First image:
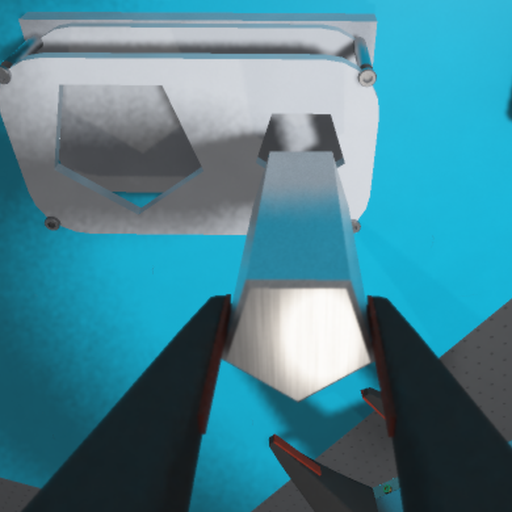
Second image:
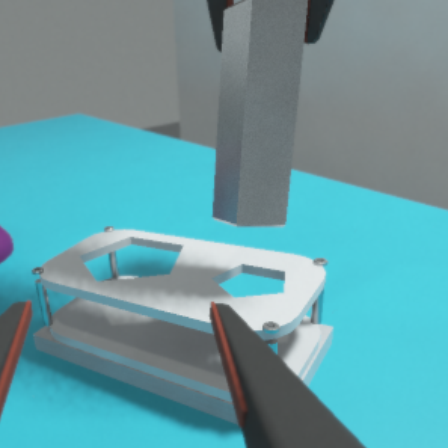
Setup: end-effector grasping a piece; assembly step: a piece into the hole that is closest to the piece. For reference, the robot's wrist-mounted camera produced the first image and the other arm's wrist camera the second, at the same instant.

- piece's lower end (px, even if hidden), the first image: (300, 190)
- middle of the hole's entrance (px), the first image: (300, 150)
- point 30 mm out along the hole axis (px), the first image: (300, 195)
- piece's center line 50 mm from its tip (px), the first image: (299, 263)
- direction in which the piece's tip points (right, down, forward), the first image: [0.03, -0.47, 0.88]
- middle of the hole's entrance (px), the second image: (251, 280)
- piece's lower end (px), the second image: (251, 221)
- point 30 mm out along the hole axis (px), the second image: (251, 216)
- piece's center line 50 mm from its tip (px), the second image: (261, 95)
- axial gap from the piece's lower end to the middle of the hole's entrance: 27 mm
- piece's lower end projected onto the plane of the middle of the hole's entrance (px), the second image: (251, 279)
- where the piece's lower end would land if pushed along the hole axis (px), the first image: (300, 149)
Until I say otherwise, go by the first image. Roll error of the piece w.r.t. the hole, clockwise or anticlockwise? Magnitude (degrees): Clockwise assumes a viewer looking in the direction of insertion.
anticlockwise, 0.7 degrees
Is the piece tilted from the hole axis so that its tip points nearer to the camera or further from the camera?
further
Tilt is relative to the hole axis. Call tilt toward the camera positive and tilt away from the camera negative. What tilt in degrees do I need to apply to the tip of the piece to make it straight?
+12.2°
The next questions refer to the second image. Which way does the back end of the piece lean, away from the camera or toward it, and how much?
Away from the camera, 11.6 degrees.
